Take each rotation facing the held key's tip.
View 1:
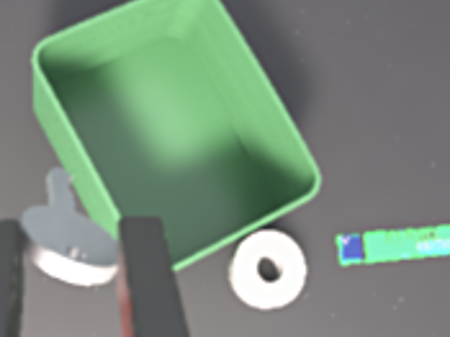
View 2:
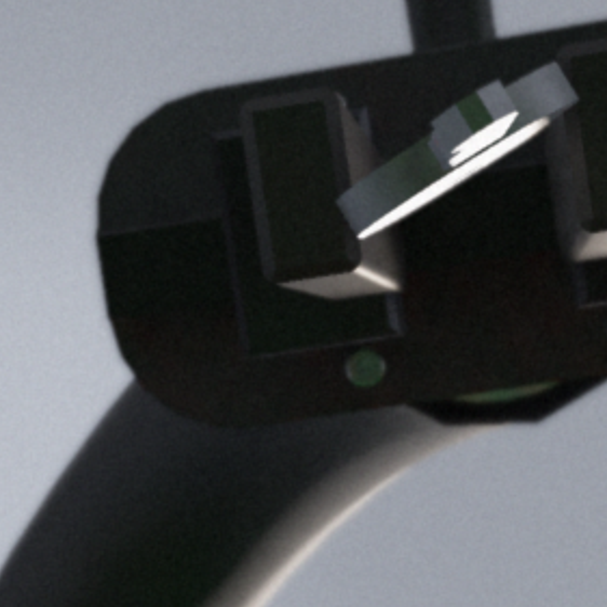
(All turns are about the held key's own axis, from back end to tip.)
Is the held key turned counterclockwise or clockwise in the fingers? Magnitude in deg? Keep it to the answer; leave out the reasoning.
23 degrees counterclockwise
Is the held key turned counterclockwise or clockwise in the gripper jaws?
counterclockwise
